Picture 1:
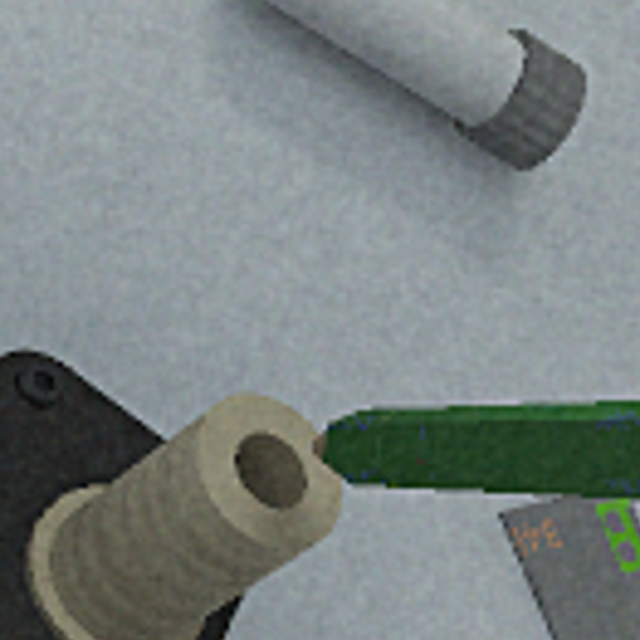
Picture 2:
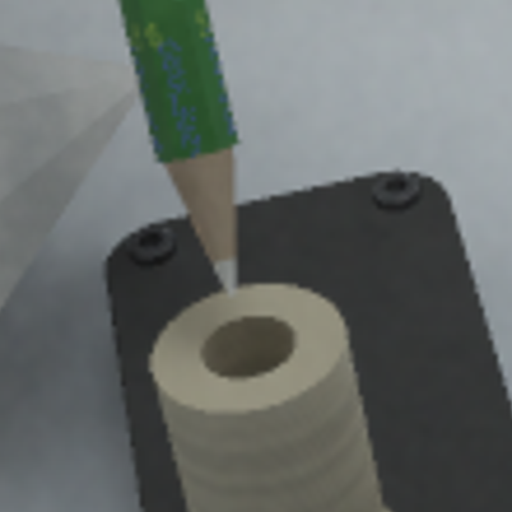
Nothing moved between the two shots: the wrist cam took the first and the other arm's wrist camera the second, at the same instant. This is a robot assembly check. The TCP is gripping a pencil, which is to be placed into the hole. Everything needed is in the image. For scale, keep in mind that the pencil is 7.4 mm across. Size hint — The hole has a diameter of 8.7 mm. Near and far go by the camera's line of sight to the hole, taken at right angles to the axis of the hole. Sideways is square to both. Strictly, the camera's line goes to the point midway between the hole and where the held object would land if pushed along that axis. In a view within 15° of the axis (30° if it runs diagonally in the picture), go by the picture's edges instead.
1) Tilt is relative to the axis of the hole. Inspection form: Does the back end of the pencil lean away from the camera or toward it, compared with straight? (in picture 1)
The back end leans 29° toward the camera.
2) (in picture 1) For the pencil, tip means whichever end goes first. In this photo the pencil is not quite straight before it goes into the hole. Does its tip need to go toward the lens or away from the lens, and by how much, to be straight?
Toward the lens, 29°
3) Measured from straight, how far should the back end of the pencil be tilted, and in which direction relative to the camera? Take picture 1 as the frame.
29°, away from the camera
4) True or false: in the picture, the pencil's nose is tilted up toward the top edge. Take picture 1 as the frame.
True
